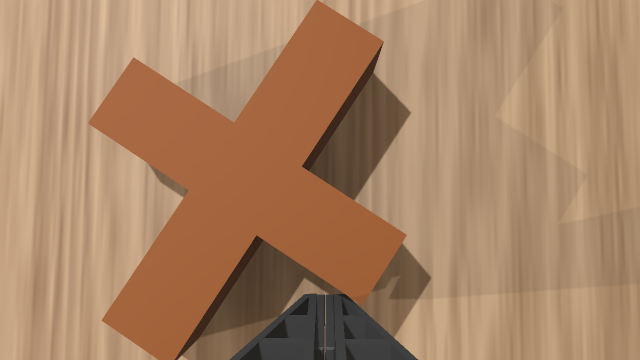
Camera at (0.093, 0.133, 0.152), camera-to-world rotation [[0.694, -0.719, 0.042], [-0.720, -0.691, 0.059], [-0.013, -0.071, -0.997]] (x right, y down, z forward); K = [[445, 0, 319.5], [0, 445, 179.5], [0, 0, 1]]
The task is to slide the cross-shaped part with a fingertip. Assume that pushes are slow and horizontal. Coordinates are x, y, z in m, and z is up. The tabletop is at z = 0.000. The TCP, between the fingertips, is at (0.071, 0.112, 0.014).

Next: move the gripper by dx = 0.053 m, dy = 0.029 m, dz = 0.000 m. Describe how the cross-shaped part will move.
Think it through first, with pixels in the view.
The push goes from (325, 312) to (375, 120).
In the view, it goes mostly up.
The center of mass is at (253, 181).
The push's line passes right of the center of mass.
Pushing up, right of the center of mass, turns it counterclockwise.
Answer: It slides, and turns counterclockwise by about 55° (seen from above).

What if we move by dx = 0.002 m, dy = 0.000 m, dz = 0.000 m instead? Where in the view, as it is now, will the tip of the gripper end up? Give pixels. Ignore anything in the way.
(328, 308)
